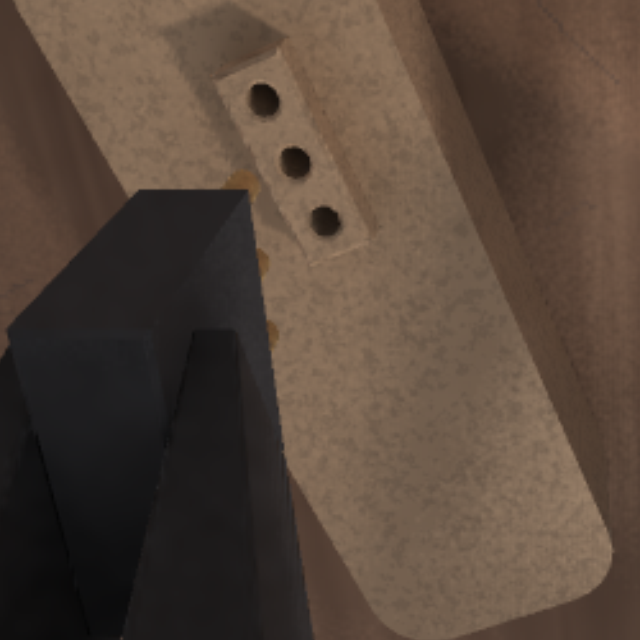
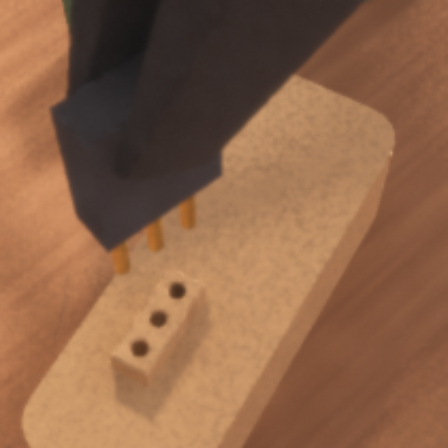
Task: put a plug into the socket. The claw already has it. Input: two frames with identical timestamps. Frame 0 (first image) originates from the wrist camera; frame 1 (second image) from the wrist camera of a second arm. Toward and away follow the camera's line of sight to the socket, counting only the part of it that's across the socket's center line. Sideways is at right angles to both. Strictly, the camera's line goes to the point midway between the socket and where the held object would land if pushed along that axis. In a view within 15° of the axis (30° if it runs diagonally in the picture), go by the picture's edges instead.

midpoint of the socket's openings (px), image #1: (294, 163)
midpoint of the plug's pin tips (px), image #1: (255, 261)
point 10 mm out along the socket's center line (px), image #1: (268, 203)
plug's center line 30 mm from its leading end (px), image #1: (120, 489)
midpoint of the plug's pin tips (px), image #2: (156, 244)
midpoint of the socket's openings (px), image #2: (158, 318)
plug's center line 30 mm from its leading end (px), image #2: (137, 88)
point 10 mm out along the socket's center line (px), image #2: (154, 285)
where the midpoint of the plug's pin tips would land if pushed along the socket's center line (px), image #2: (163, 310)
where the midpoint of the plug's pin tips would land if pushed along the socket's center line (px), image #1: (302, 180)
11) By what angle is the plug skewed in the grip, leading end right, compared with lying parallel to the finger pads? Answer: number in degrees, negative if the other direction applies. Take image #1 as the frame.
0
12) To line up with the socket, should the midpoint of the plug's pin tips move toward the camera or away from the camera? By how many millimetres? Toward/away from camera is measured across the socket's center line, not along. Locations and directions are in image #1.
toward, 1 mm
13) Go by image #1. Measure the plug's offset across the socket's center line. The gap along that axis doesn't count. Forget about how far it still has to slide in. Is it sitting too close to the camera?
No
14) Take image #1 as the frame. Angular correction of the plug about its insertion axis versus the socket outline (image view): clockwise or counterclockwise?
counterclockwise
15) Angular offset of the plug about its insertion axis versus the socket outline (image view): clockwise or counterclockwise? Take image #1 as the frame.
clockwise
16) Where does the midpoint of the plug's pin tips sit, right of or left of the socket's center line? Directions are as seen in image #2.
right
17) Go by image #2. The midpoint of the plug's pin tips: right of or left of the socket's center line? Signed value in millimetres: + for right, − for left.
1
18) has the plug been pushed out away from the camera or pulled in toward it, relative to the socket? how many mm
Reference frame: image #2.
pushed out away from the camera, 1 mm
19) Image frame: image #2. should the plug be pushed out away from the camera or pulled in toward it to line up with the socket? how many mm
pulled in toward the camera, 1 mm
